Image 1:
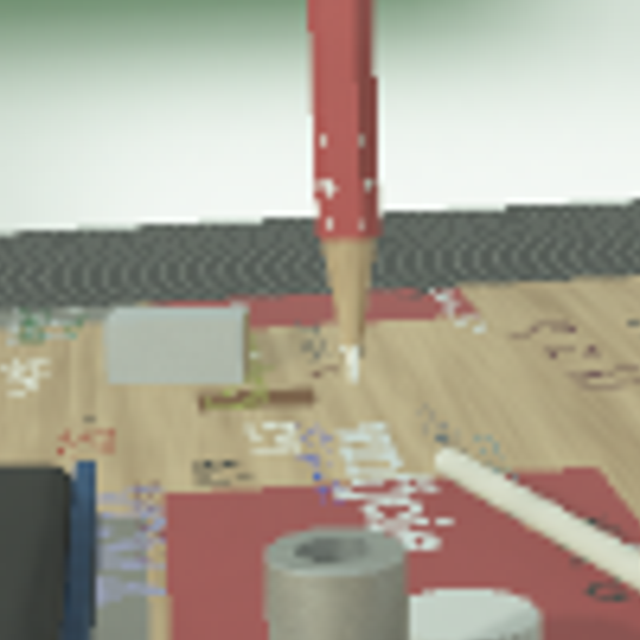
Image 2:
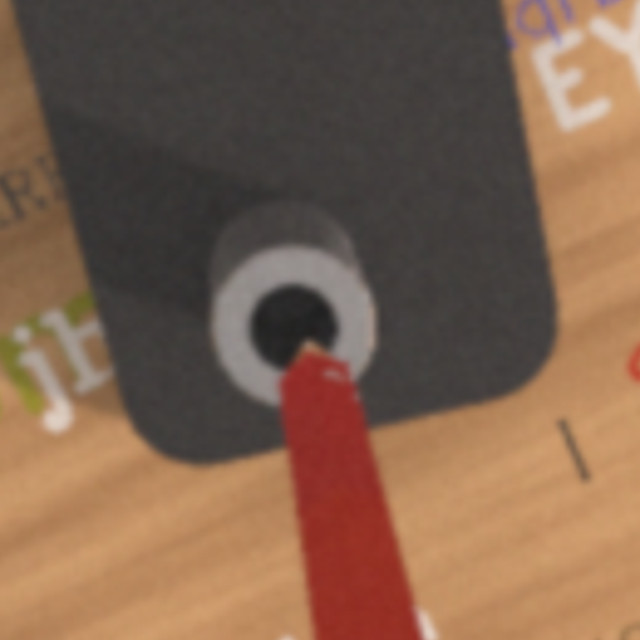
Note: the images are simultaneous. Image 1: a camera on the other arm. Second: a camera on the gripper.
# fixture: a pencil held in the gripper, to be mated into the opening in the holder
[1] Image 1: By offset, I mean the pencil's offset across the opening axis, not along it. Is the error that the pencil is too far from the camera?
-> No
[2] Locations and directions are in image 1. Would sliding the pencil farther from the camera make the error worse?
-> No
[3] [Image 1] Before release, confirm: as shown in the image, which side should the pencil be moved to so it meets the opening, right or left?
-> Left
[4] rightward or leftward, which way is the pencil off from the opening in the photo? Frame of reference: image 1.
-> rightward
